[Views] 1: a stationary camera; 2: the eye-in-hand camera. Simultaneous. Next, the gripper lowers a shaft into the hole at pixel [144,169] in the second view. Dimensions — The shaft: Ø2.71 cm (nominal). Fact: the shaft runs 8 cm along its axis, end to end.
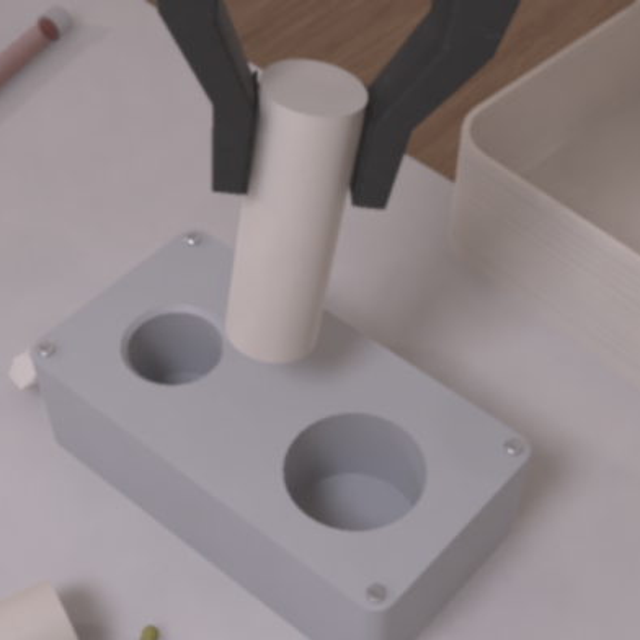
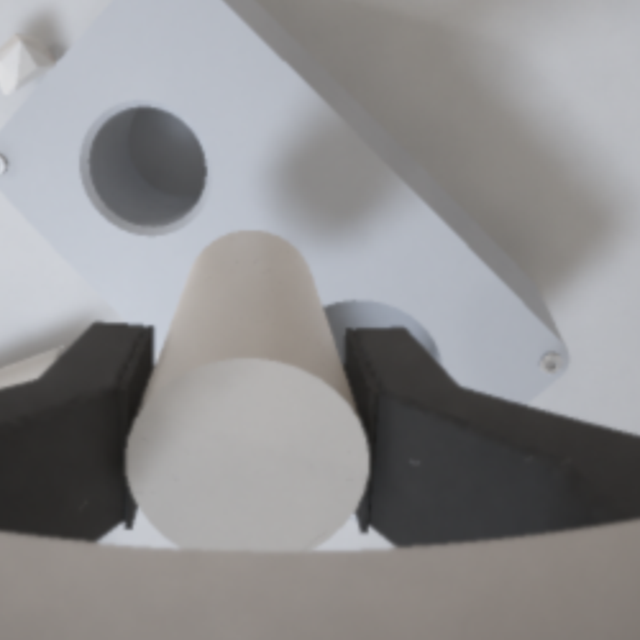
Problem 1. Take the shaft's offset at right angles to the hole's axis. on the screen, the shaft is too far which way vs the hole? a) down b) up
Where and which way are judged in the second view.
a

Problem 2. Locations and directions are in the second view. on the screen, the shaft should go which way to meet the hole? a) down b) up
b

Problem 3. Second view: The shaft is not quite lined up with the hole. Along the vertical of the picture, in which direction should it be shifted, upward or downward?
Upward

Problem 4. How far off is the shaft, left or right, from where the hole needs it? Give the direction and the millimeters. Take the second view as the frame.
30.7 mm right

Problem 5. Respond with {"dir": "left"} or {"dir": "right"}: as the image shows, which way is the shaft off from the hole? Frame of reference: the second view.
{"dir": "right"}

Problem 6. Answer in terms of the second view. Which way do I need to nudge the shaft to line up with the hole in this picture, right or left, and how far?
Left, 30.7 mm

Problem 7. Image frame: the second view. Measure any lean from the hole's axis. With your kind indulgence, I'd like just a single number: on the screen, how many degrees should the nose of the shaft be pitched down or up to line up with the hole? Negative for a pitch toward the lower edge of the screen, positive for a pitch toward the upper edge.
+8°

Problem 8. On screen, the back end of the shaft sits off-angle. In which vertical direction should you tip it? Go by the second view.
Down

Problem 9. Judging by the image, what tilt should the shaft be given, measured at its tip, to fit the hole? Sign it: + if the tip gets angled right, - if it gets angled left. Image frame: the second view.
9°

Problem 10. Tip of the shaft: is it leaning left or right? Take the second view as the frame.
Left.

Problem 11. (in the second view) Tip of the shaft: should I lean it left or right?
Right.
